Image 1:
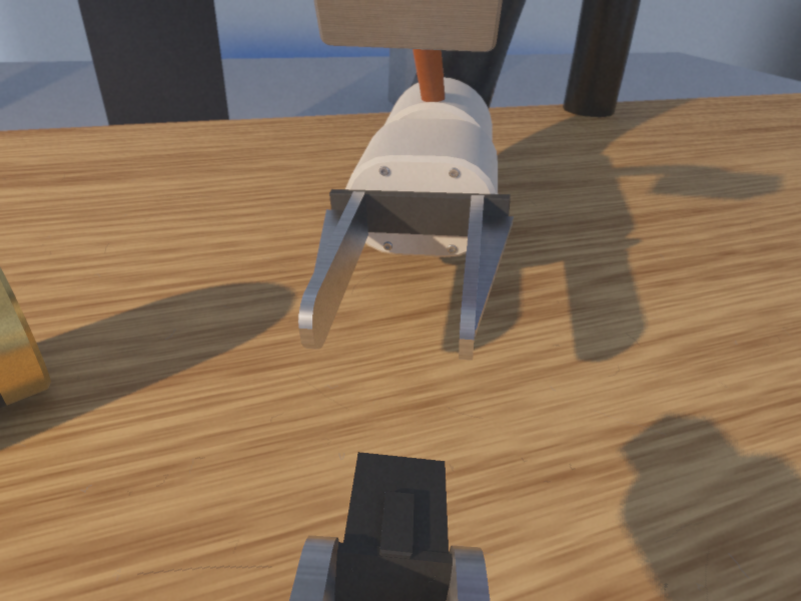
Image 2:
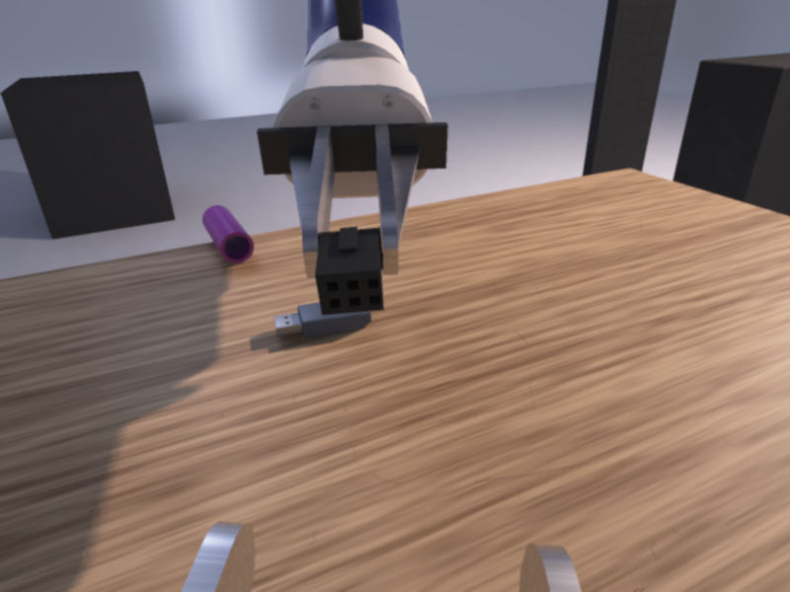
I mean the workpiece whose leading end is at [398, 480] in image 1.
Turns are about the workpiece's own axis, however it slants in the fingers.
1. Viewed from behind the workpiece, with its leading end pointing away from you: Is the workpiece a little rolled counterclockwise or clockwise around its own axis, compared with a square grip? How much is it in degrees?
3 deg clockwise

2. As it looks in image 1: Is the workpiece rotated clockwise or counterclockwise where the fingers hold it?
Clockwise

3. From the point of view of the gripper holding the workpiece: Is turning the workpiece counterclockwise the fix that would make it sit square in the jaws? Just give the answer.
Yes
